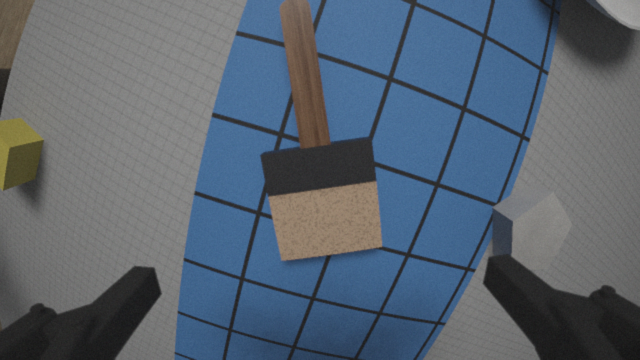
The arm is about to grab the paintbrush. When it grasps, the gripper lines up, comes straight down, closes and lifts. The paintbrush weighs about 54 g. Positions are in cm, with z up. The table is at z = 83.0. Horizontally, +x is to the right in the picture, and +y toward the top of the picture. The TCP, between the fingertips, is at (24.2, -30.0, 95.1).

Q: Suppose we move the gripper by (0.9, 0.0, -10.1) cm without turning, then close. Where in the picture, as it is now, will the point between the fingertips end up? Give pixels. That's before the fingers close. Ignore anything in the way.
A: (334, 188)

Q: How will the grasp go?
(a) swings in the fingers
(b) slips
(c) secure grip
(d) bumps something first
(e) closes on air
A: e
